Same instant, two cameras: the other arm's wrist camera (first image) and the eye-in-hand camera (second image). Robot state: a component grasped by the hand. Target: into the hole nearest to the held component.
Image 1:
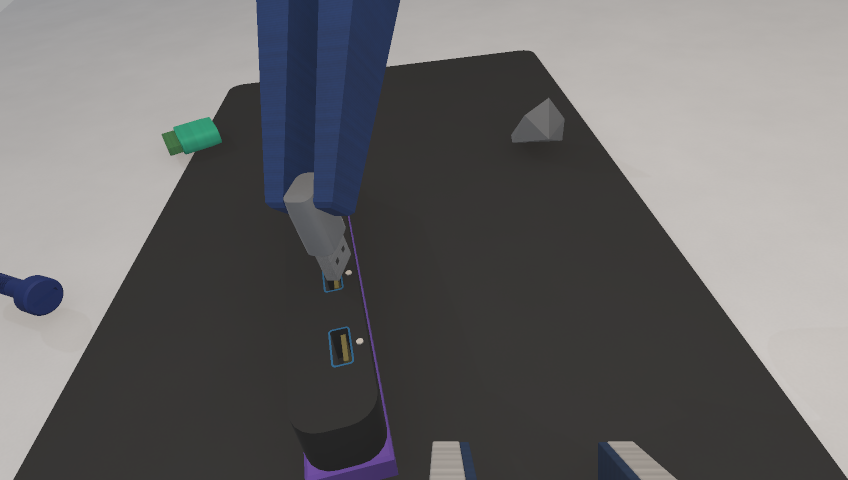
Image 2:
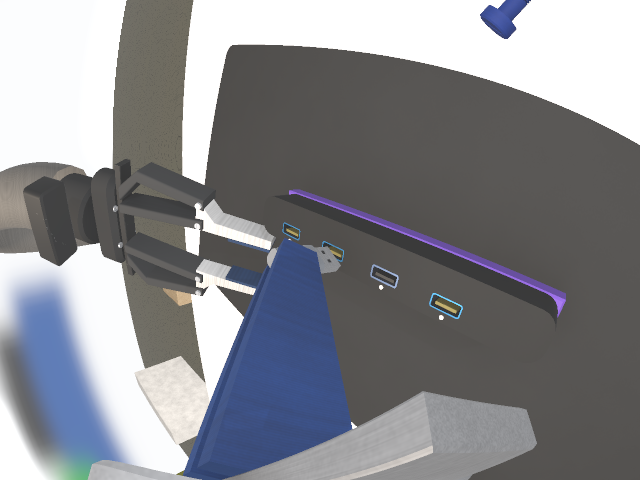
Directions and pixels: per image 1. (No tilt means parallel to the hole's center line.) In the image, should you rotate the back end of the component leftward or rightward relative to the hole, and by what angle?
Rightward, 7°
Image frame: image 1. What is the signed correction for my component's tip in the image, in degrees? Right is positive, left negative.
-7°
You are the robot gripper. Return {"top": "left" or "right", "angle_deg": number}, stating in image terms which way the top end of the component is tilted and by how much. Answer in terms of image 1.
{"top": "left", "angle_deg": 7}
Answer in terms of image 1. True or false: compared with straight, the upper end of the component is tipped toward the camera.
True
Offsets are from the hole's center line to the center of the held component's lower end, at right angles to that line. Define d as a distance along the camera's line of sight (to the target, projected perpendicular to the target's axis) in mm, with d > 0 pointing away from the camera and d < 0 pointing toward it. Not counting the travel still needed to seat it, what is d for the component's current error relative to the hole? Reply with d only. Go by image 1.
1.6
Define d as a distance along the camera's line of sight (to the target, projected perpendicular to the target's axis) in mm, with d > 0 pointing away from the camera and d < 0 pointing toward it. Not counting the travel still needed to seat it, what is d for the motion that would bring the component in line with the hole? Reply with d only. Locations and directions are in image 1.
-1.6
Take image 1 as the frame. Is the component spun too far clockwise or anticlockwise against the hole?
clockwise
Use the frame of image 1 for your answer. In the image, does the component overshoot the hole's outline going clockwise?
Yes.
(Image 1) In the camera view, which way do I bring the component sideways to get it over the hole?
To the left
